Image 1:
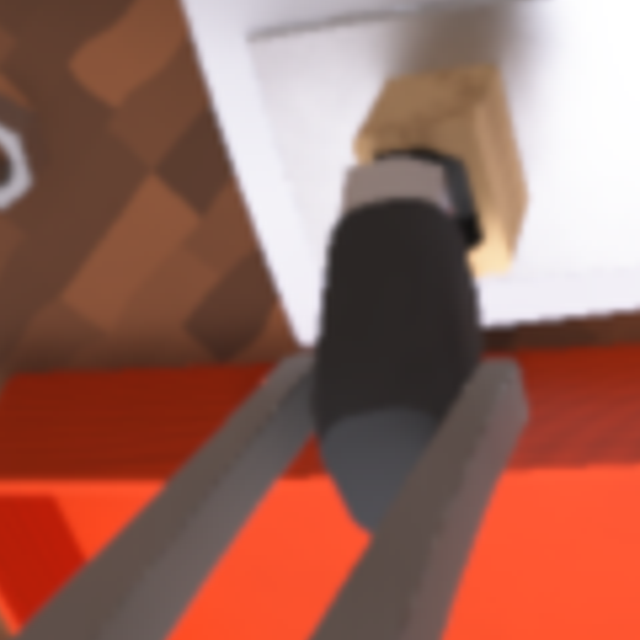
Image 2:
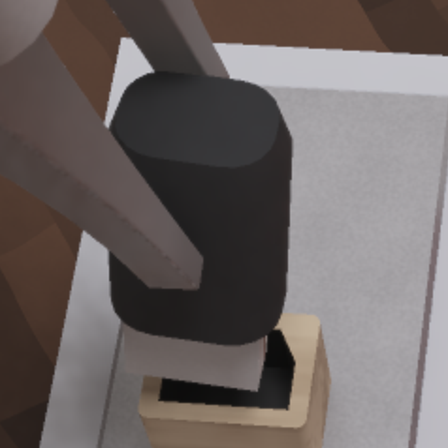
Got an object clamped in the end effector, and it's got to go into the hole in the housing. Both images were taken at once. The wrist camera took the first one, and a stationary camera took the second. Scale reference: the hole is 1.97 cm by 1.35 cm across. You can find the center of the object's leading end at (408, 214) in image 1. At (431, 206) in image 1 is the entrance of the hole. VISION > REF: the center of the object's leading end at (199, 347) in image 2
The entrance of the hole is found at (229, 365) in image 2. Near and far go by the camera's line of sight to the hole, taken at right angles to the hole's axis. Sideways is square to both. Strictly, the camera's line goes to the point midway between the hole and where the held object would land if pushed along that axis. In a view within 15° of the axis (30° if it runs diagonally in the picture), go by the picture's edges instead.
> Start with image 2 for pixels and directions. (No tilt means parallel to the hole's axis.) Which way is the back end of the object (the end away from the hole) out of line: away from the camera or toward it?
Away from the camera
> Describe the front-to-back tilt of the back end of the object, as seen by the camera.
Leaning away from the camera
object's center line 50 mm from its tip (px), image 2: (197, 118)
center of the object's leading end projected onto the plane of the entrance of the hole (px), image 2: (206, 369)
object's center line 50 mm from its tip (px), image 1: (400, 478)
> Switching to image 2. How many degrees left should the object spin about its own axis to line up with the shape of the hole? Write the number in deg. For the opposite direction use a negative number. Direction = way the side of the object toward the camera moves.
-1
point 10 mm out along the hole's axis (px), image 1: (416, 244)
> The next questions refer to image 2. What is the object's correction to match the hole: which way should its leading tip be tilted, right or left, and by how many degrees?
Right, 9 degrees
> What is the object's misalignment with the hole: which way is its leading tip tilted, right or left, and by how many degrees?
Left, 9 degrees
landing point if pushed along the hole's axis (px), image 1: (419, 187)
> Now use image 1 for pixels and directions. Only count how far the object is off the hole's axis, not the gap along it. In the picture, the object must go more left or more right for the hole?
More right
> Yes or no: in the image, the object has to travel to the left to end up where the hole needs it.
No
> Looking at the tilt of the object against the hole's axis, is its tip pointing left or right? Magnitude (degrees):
left, 12°
